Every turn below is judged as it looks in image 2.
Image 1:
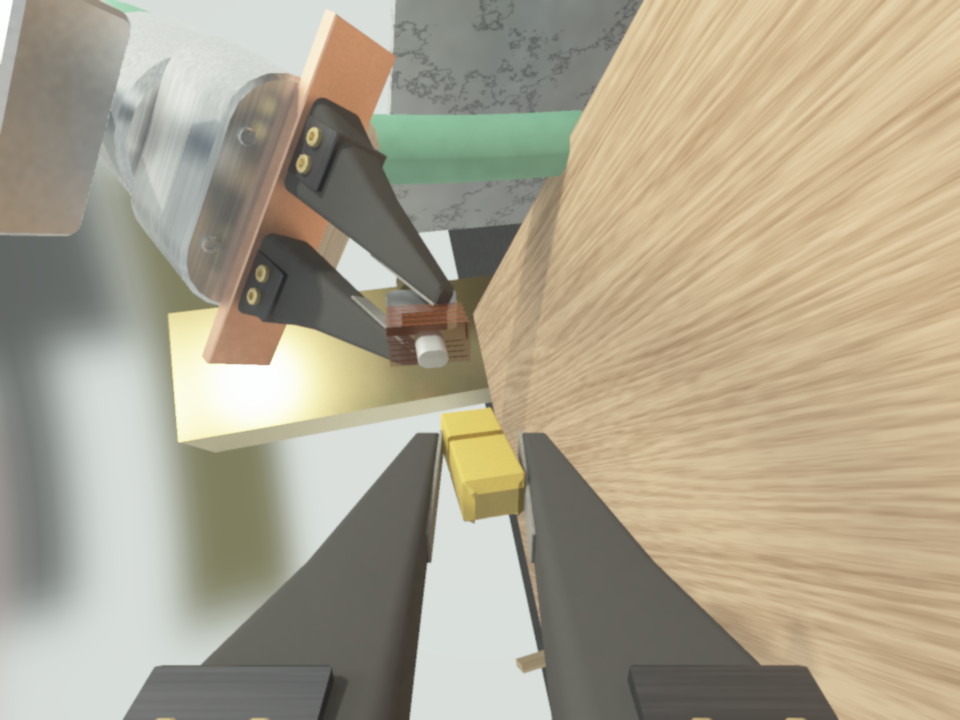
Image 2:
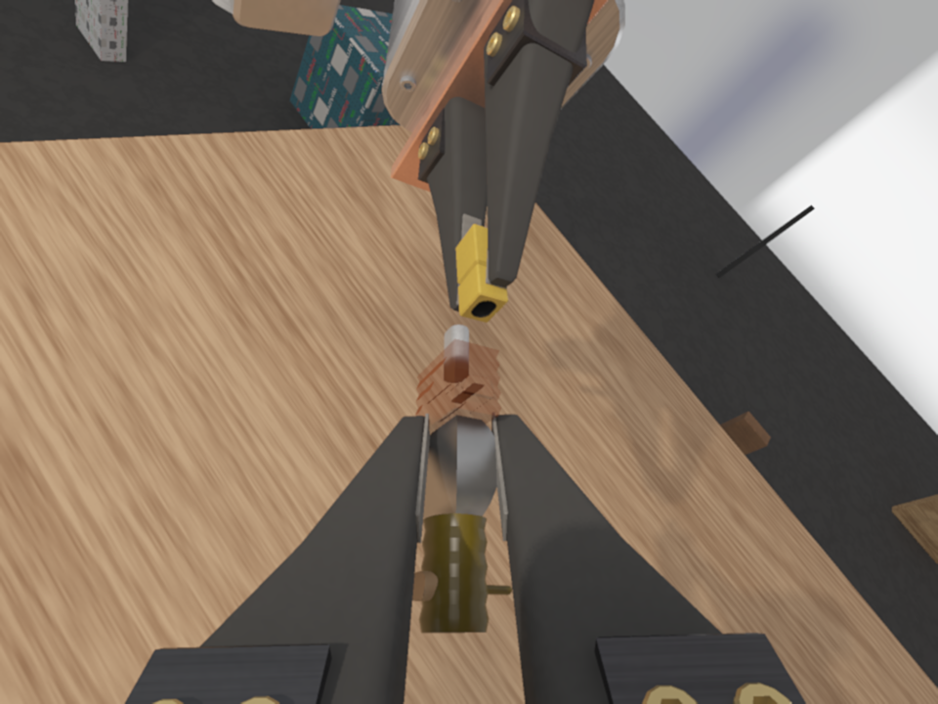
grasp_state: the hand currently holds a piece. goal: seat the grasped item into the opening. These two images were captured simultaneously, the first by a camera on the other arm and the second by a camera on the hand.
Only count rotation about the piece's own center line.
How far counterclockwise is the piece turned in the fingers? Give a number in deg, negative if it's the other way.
-28
